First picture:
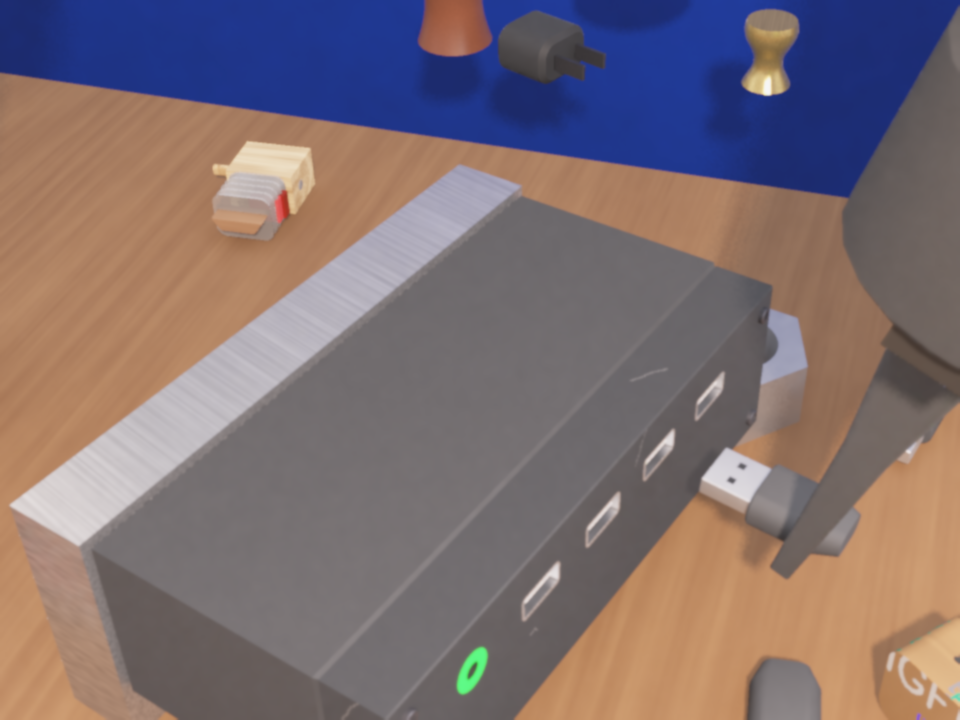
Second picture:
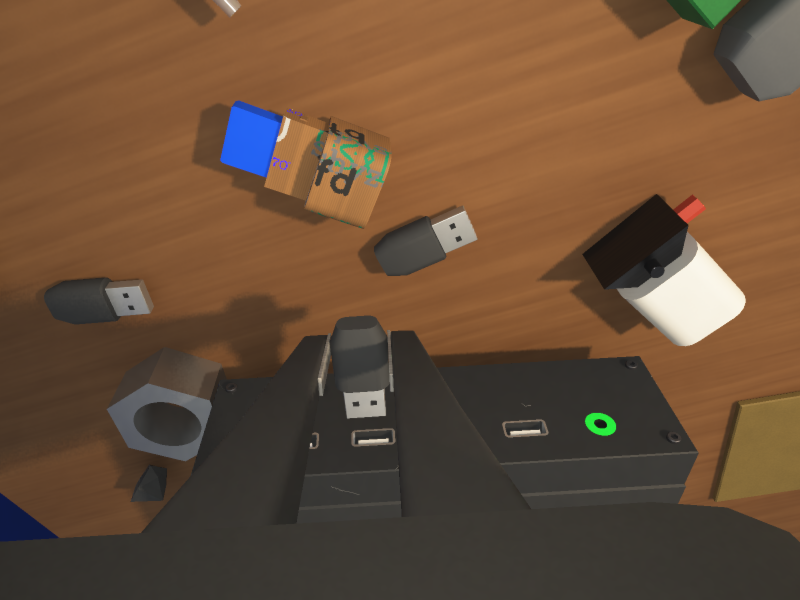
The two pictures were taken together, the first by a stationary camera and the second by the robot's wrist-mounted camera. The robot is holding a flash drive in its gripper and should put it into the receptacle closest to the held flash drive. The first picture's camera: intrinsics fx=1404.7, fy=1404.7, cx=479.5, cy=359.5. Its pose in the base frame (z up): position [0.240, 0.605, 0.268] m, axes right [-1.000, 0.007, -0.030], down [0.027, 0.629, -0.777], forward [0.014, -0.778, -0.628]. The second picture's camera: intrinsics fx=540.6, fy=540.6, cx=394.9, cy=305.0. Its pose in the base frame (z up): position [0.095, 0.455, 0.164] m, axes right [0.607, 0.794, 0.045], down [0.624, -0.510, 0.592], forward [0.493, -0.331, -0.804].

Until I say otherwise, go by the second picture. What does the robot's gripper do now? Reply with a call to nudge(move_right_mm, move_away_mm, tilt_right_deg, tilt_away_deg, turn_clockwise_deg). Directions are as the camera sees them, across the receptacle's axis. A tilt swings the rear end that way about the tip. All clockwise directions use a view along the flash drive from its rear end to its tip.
nudge(1.4, 0.9, 0, -5, 0)

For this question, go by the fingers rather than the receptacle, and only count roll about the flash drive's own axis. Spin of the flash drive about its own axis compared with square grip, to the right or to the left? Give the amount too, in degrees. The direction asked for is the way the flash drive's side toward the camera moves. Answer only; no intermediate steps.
0.0 deg
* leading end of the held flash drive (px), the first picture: (712, 469)
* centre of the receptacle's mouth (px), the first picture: (659, 454)
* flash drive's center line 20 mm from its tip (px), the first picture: (793, 508)
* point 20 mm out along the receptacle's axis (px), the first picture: (738, 488)
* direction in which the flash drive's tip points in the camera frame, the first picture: [-0.83, -0.40, 0.40]
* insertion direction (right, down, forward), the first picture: [-0.82, -0.34, 0.46]
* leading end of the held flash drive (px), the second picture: (366, 412)
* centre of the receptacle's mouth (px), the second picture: (373, 437)
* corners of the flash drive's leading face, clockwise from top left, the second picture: (347, 408), (385, 406), (386, 416), (346, 419)
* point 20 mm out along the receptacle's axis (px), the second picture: (369, 393)
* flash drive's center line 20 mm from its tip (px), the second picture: (360, 360)
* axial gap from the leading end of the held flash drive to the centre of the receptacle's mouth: 12.8 mm
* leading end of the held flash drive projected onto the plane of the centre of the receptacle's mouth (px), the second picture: (369, 439)
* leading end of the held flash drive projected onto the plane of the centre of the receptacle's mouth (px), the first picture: (662, 448)
